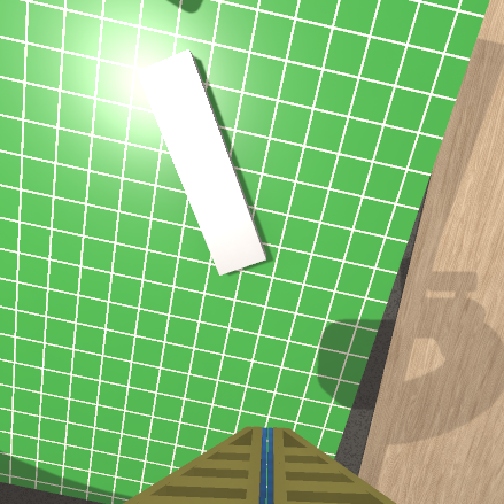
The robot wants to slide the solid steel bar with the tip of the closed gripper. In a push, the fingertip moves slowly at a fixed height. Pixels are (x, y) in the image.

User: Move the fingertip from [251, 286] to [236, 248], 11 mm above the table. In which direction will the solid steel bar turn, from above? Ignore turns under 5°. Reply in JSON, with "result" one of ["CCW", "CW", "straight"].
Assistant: {"result": "straight"}
